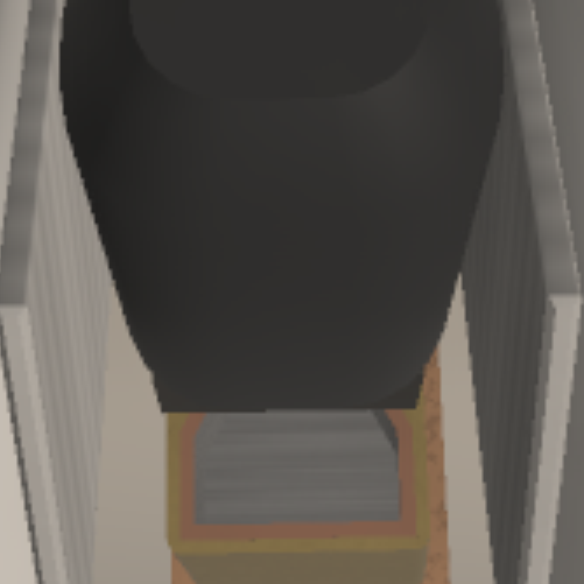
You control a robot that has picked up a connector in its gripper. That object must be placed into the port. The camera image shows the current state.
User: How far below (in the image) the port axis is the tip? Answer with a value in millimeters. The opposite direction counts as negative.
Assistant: -1.2

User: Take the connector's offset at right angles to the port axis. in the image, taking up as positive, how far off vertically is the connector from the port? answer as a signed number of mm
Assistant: +1.2 mm

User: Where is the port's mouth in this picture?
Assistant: (295, 449)

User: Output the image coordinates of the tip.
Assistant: (286, 324)

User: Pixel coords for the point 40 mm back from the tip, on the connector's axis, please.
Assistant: (280, 38)

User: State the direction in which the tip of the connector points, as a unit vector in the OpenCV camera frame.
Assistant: [0.04, 0.36, 0.93]

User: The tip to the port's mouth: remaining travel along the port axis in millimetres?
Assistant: Unclear from nearly end-on: roughly 22 to 37 mm. A side view would settle it.

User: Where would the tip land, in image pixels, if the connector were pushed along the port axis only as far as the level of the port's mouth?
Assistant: (307, 430)

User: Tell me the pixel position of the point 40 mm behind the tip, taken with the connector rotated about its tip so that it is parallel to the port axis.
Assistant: (233, 54)

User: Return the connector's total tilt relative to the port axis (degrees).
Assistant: 2.5°
